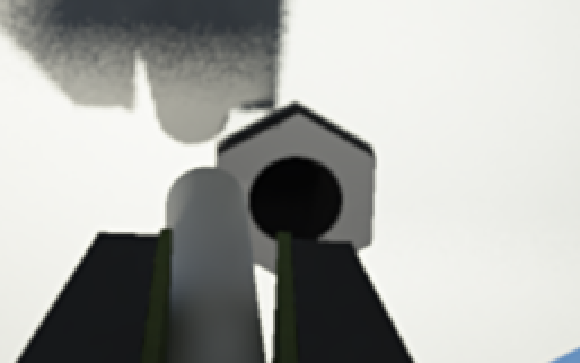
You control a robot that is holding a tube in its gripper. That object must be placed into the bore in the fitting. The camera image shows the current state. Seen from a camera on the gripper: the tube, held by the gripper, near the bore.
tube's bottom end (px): (205, 204)
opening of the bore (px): (295, 200)
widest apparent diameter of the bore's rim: 95 px
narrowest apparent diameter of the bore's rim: 89 px
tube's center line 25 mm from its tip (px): (214, 330)
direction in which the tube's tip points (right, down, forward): [-0.04, -0.17, 0.98]
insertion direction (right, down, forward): [-0.02, -0.19, 0.98]
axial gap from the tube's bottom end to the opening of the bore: 12 mm
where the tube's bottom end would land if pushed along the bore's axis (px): (205, 155)

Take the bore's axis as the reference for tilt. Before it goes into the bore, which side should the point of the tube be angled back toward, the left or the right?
It should be angled back toward the right.

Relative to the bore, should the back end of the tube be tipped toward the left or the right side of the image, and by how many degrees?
Toward the left side, 2 degrees

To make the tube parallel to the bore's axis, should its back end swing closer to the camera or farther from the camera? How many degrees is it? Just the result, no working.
farther, 1°

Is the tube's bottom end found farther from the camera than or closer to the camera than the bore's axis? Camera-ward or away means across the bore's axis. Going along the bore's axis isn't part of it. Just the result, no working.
closer
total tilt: 2°
